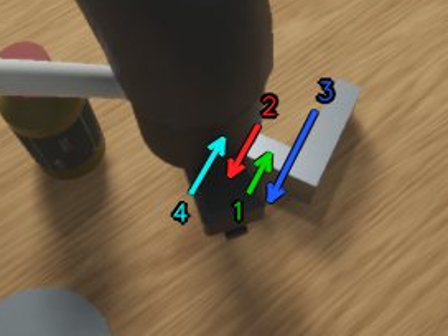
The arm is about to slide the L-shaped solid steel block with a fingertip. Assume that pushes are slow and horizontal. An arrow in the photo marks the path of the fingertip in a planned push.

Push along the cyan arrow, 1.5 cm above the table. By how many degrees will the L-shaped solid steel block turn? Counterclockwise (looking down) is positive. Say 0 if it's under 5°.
-14
